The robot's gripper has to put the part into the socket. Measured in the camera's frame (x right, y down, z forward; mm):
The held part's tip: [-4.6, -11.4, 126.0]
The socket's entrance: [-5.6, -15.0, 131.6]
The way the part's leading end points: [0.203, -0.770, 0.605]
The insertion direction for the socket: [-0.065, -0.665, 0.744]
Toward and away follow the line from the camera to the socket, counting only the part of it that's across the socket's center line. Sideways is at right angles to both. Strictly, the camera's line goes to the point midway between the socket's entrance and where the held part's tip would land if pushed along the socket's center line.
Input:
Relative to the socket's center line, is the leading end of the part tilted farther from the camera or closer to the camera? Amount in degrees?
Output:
closer, 10°

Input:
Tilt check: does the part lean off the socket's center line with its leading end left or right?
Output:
right

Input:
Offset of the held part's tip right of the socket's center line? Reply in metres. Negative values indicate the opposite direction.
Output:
0.0006

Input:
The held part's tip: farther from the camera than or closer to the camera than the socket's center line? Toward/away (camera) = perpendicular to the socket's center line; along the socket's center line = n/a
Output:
closer
